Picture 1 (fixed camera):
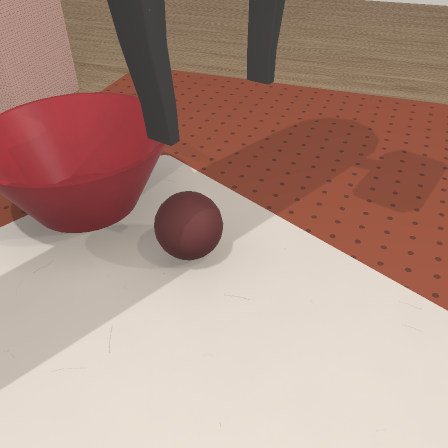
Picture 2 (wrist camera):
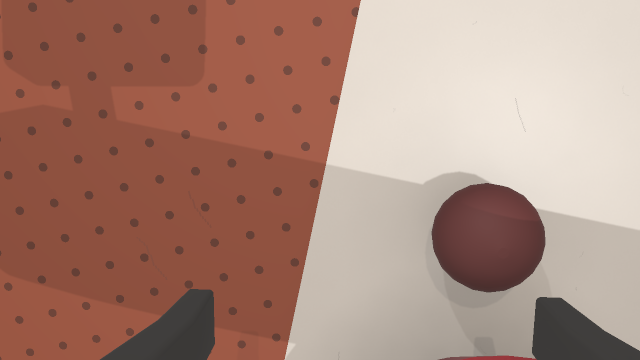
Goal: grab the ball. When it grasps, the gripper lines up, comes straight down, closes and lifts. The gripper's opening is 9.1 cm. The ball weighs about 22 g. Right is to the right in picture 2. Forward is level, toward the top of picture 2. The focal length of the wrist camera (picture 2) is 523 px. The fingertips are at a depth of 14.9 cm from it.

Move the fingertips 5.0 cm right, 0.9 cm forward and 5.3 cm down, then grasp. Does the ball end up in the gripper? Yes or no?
Yes

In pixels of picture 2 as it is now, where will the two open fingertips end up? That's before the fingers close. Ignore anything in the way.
(376, 241) and (618, 246)

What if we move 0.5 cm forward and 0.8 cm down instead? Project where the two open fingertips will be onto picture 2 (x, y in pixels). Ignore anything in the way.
(219, 292) and (525, 299)

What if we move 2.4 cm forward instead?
(211, 237) and (539, 243)
